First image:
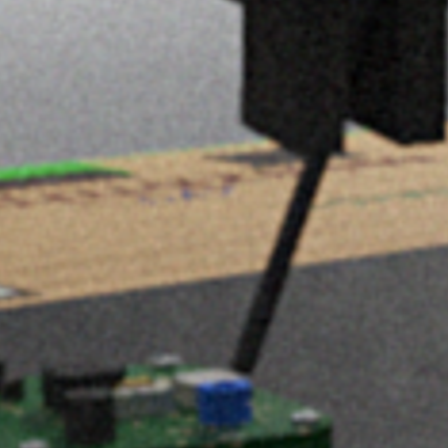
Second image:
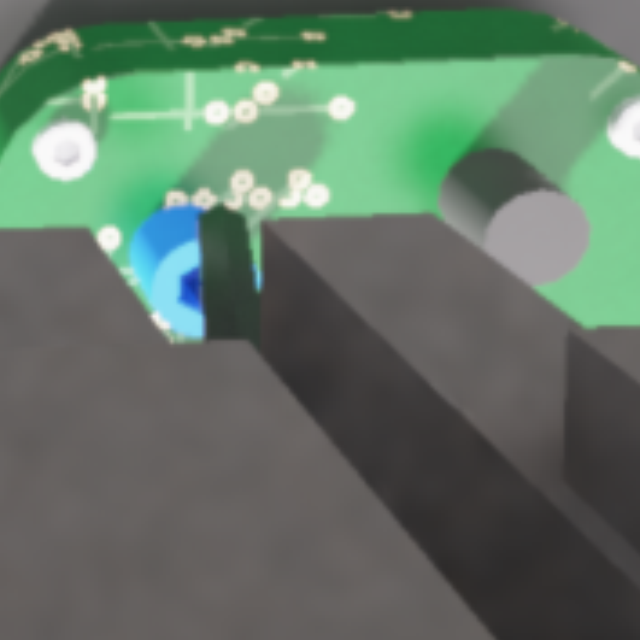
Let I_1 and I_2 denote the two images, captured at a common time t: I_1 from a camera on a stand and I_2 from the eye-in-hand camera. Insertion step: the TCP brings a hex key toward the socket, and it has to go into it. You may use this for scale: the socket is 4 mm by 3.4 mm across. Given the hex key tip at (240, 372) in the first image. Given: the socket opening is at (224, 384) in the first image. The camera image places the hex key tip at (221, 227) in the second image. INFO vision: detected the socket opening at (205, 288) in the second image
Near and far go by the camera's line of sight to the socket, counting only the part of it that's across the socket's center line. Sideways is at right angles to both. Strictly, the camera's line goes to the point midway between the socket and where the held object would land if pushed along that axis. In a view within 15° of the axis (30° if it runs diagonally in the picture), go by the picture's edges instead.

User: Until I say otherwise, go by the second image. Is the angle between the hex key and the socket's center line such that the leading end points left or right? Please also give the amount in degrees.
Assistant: Right, 7°
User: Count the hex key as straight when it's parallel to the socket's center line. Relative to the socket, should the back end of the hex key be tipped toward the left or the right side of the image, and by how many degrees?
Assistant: Toward the right side, 7 degrees
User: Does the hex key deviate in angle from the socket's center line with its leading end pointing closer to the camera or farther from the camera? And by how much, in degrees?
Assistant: Farther, 21°
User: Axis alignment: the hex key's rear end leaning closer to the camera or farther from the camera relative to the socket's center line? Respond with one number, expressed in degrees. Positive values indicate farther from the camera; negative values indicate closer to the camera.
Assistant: -21
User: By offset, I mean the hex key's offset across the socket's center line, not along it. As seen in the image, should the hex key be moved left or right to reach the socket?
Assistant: Left
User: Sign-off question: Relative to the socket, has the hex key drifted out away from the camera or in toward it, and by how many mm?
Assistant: In toward the camera, 5.2 mm
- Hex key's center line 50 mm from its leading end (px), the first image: (354, 55)
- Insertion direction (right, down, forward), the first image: [0.03, 1.00, 0.09]
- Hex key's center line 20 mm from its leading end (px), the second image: (231, 309)
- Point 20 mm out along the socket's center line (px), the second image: (315, 458)
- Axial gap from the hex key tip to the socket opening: 2.7 mm
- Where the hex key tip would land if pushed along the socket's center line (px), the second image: (208, 209)
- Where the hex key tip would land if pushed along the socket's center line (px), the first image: (240, 390)
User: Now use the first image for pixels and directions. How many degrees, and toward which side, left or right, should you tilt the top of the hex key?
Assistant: 21 degrees, left
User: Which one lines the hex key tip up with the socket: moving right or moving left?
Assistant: Left
